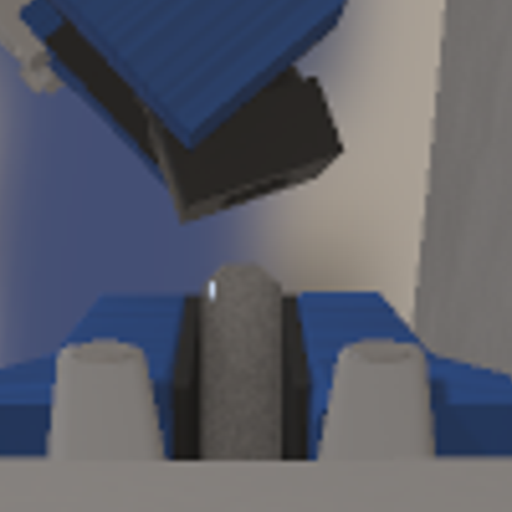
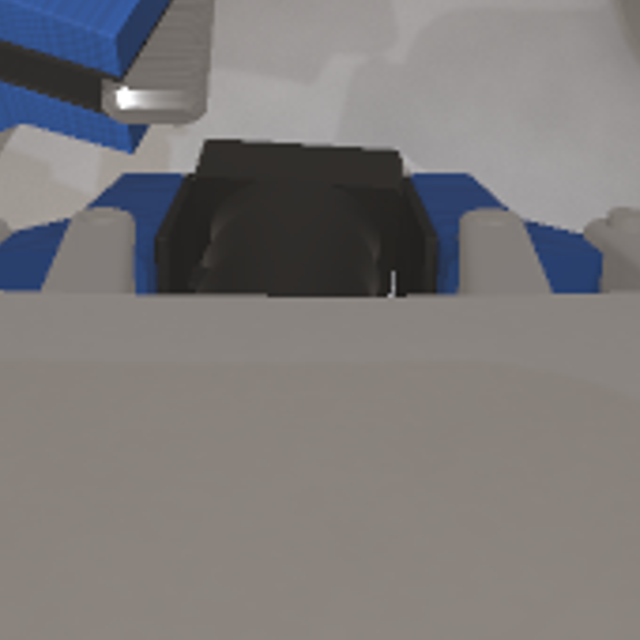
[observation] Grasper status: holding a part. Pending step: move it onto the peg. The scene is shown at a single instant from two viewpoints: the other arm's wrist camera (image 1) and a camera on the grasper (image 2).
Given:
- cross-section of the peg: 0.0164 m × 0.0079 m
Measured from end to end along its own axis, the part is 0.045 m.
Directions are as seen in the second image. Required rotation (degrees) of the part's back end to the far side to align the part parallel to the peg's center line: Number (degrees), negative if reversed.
+19
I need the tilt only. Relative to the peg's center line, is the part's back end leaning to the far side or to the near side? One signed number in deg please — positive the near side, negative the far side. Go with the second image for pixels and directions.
+19
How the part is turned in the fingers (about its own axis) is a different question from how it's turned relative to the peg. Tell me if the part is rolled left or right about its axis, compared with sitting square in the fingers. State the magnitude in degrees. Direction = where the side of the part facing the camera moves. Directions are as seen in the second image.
Right, 1°
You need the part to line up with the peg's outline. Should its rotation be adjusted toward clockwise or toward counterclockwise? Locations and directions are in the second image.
It should be adjusted toward clockwise.
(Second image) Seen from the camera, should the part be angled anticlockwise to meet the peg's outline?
No
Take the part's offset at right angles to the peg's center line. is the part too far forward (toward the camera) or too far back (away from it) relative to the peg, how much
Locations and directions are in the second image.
too far back, 0.9 mm
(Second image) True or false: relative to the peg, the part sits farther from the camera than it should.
True
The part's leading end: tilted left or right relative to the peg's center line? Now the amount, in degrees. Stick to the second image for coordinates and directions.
Right, 7°
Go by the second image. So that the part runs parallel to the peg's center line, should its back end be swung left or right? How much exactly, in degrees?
Right, 7°
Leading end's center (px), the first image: (257, 191)
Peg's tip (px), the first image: (241, 271)
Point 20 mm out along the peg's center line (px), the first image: (240, 85)
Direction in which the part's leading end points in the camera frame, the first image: [0.33, 0.94, 0.00]
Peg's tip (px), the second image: (152, 116)
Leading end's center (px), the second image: (300, 198)
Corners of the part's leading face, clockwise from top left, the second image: (202, 136), (402, 149), (392, 256), (207, 243)
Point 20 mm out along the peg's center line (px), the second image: (139, 229)
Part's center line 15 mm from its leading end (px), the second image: (291, 266)
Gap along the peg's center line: 12.7 mm
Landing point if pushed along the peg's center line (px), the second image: (300, 128)
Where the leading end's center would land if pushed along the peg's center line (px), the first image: (257, 294)
